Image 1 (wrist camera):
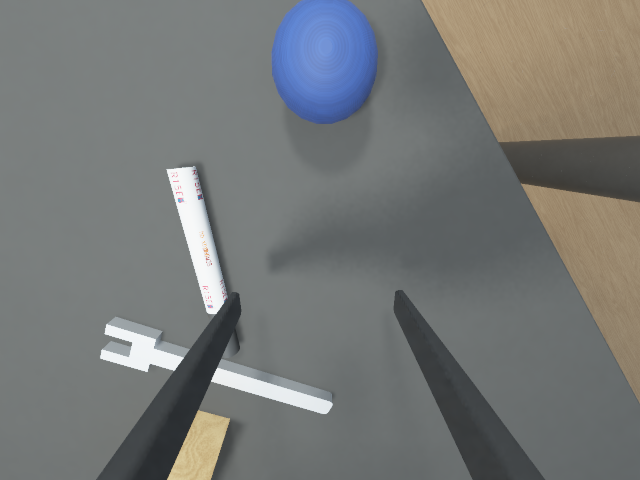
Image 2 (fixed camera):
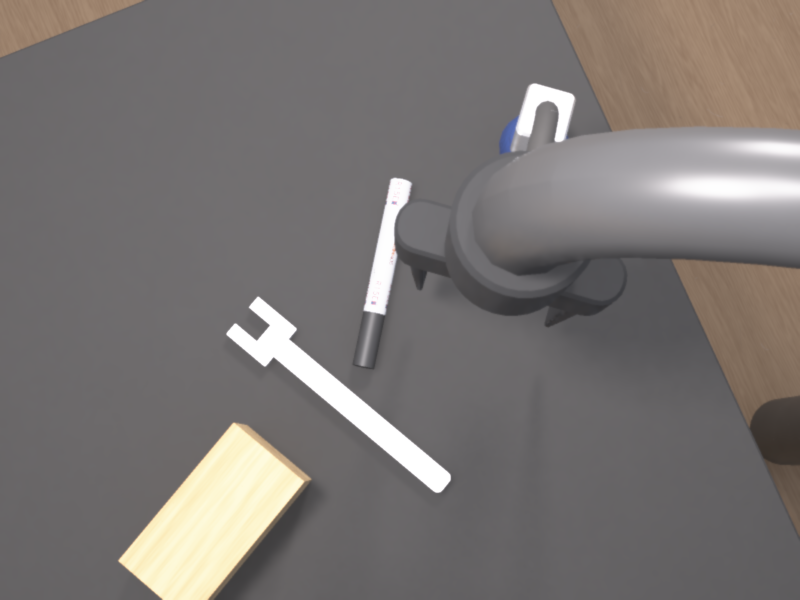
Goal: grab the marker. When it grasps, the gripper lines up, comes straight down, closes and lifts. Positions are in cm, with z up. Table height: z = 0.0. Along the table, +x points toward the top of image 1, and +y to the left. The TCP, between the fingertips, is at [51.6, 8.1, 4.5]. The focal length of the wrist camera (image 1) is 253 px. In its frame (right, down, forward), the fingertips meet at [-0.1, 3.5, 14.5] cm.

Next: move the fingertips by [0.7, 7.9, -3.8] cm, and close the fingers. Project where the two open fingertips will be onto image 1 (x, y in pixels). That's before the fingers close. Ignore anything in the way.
[140, 264] and [266, 263]

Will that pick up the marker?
Yes

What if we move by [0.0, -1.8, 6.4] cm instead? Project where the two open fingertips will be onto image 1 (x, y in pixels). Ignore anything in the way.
[240, 409] and [502, 405]

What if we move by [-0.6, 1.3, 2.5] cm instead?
[199, 342] and [381, 339]

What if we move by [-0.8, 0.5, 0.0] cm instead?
[233, 314] and [384, 312]

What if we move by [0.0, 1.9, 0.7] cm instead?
[201, 309] and [363, 307]
